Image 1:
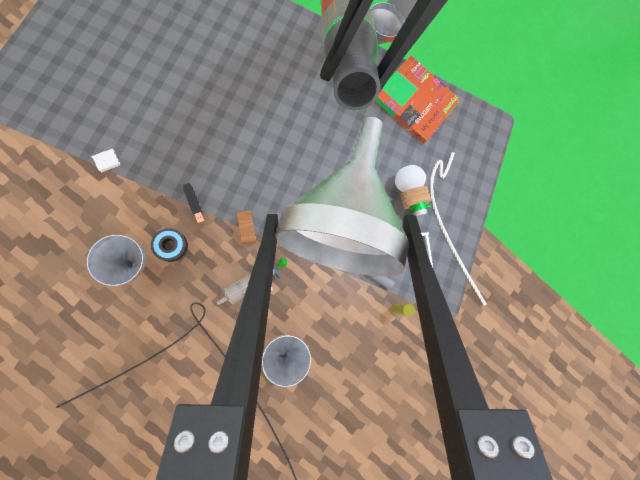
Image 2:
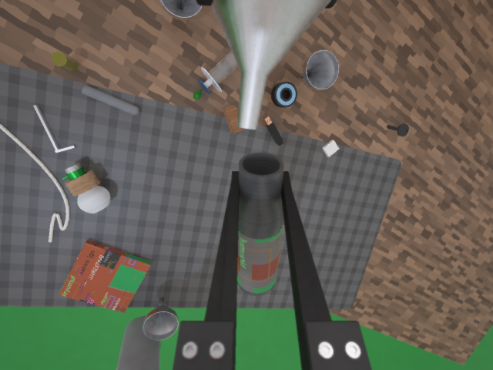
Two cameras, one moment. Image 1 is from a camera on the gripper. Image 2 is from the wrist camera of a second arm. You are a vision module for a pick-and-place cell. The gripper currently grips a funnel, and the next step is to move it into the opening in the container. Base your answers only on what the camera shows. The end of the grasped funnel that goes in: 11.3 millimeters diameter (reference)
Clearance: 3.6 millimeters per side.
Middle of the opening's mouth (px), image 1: [357, 90]
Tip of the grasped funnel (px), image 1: [372, 123]
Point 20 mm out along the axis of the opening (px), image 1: [361, 118]
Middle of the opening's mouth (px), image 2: [261, 164]
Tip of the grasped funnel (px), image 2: [246, 127]
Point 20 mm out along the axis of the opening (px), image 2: [262, 125]
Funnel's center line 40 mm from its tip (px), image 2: [260, 27]
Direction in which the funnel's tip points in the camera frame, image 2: [-0.14, 0.95, 0.28]
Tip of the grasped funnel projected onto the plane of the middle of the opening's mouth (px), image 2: [246, 163]
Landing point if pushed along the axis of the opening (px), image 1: [368, 97]

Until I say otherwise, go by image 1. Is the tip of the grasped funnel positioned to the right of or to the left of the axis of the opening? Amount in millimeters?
Right, 5 mm

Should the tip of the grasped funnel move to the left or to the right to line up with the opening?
Left

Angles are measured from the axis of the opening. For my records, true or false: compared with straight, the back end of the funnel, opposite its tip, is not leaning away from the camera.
False

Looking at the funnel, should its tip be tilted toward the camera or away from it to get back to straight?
away

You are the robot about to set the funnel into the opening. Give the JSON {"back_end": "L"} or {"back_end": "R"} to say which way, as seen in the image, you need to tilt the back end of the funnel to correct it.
{"back_end": "R"}

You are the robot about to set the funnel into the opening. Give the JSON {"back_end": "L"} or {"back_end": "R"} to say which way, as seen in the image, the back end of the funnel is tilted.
{"back_end": "L"}

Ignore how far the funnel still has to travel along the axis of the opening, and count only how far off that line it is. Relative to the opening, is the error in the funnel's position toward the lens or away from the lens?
Away from the lens

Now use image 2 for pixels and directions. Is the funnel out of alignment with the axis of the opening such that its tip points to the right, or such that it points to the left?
Left

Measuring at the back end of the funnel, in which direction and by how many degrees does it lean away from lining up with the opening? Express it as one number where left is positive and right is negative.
-7°
